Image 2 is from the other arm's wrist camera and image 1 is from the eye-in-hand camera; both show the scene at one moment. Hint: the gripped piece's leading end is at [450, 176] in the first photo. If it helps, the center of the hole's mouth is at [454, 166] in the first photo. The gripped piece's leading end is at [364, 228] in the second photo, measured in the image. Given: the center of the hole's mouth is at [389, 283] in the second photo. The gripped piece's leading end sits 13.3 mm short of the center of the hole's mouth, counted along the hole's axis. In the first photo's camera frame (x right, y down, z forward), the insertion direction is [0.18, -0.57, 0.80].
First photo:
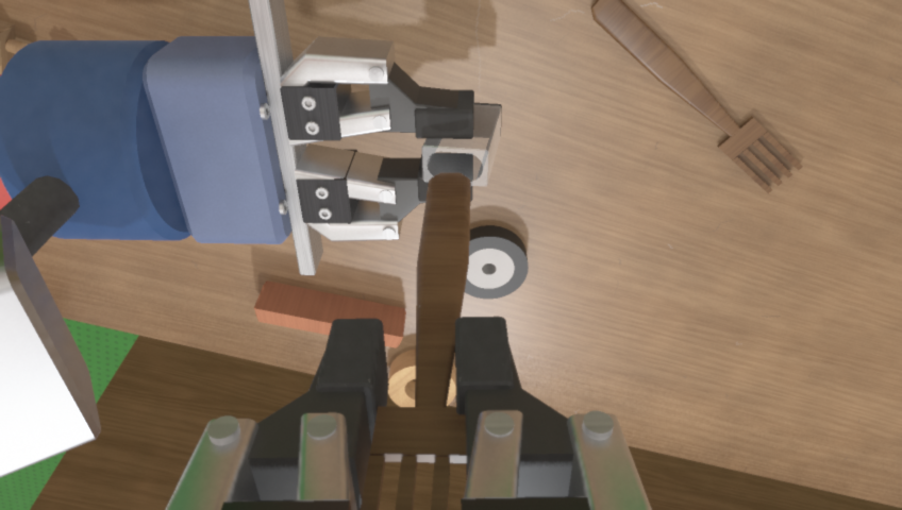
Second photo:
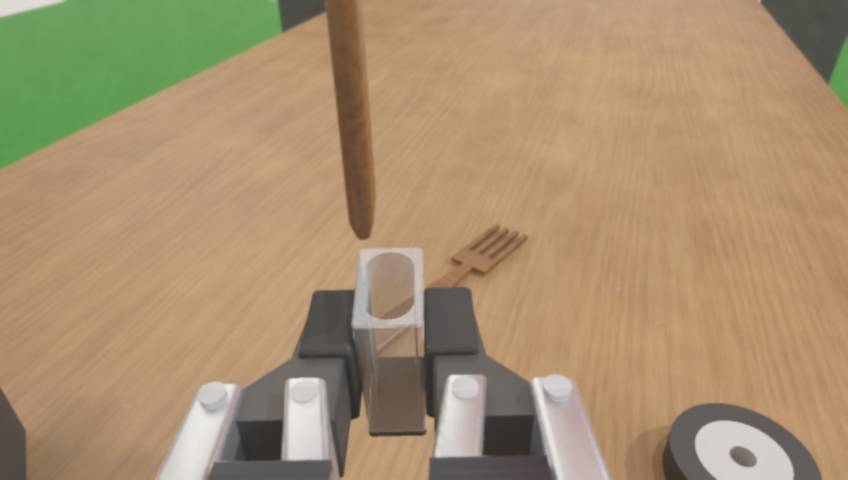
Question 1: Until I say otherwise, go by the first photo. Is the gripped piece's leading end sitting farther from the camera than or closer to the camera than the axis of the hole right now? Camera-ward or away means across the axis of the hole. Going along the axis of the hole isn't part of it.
Closer
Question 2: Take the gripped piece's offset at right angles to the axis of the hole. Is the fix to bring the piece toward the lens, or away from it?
Away from the lens, 3.7 mm.
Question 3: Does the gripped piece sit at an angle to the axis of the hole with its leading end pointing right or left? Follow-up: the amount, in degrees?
7.6° left
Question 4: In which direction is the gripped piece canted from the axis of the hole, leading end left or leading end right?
Left
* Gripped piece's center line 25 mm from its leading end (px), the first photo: [446, 222]
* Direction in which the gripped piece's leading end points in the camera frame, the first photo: [0.04, -0.58, 0.81]
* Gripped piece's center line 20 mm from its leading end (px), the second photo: [355, 122]
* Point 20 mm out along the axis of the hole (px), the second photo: [382, 201]
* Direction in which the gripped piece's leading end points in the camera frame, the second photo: [0.02, 0.83, 0.56]
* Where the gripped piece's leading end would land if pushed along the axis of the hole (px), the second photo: [370, 280]
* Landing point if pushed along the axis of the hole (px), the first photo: [457, 156]
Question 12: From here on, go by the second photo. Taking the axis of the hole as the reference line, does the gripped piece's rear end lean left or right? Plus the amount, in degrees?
1.1° right
